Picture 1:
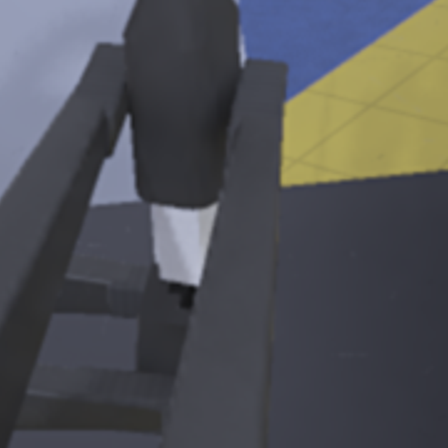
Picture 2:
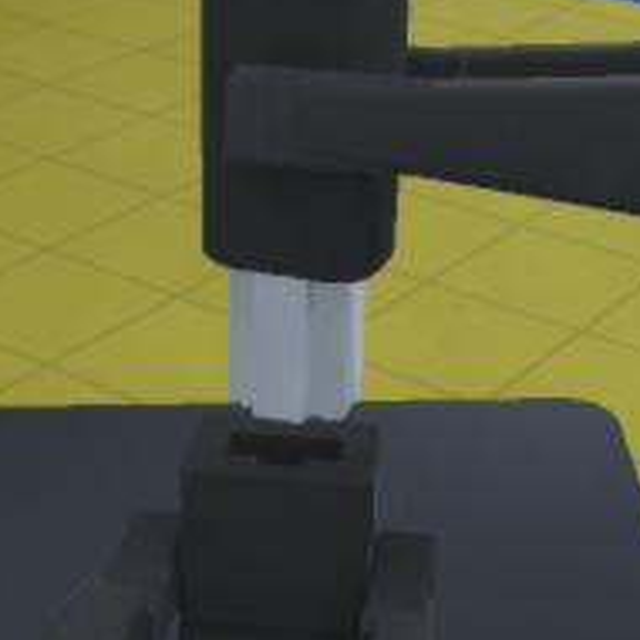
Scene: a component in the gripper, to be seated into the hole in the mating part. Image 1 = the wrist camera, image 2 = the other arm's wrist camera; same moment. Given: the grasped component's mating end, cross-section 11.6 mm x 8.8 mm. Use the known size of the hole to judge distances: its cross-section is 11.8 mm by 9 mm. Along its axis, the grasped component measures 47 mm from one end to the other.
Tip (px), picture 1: [195, 260]
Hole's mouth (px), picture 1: [205, 286]
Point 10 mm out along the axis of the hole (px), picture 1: [209, 235]
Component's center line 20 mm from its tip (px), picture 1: [188, 149]
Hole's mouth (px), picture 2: [284, 446]
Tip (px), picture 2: [295, 400]
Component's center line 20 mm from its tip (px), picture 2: [300, 204]
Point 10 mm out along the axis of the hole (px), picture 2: [288, 352]
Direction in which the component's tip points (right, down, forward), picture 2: [-0.06, 0.86, 0.51]
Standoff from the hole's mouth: 0.6 cm
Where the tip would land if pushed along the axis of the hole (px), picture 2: [293, 453]
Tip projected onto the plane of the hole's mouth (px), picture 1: [193, 289]
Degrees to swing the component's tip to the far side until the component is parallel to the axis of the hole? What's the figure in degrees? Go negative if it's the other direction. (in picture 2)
-6
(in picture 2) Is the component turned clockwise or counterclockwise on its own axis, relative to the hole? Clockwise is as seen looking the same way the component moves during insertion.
Clockwise
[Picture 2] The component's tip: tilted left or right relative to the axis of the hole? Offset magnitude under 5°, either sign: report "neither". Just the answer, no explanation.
neither
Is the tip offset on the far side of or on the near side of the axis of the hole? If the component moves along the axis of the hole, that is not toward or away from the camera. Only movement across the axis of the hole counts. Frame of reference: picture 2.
Near side
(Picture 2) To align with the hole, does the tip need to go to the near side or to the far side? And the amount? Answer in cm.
0.2 cm to the far side
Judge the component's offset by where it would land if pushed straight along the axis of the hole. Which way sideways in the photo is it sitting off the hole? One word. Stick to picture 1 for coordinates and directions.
left
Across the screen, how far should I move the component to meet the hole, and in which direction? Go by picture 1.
2 mm to the right
